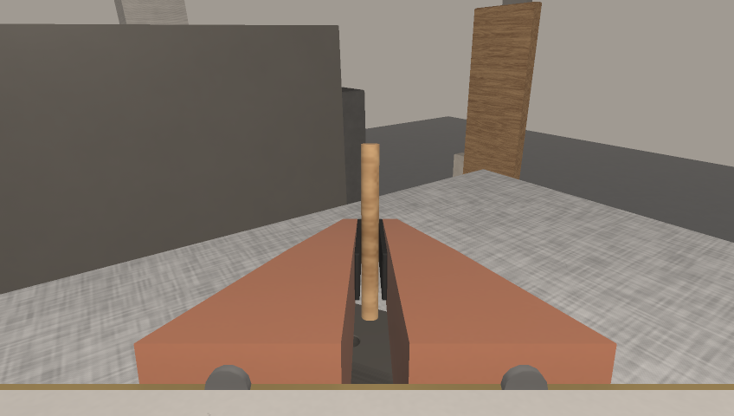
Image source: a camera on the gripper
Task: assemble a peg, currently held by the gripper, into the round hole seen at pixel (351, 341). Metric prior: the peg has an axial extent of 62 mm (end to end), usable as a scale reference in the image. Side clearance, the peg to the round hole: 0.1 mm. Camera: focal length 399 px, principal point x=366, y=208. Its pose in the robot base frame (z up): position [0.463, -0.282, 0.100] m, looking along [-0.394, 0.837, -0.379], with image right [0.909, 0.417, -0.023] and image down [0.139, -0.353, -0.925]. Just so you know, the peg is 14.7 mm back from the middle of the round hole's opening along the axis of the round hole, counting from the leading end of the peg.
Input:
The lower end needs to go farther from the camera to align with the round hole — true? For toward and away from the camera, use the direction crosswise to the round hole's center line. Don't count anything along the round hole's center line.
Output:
Yes
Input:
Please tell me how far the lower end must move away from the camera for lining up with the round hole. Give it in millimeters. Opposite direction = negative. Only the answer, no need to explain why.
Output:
4.7
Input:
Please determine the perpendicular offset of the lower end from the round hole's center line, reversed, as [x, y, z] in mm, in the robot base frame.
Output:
[-8.5, 1.0, 0.0]
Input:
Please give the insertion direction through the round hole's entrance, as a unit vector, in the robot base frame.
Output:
[0.00, 0.00, -1.00]
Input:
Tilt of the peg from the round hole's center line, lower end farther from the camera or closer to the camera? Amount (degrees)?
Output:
Closer, 9 deg
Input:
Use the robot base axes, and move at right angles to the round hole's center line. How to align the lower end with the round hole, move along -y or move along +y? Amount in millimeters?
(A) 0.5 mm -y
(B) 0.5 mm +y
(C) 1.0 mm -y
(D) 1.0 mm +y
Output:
D
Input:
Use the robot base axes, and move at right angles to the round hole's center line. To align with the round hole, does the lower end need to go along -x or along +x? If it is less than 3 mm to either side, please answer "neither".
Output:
-x
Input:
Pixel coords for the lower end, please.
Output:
x=369, y=316
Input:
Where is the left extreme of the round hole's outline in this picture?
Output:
x=343, y=341
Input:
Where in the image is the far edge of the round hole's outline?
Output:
x=351, y=335
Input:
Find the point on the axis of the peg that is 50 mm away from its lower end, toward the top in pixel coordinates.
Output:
x=370, y=179
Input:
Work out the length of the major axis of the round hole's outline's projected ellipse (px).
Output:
16 px
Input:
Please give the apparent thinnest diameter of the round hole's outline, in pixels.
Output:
11 px
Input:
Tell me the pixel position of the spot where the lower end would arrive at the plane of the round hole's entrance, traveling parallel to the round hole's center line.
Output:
x=370, y=348
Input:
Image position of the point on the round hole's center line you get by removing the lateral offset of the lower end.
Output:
x=350, y=309
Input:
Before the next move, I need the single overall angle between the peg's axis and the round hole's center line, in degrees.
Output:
10 deg
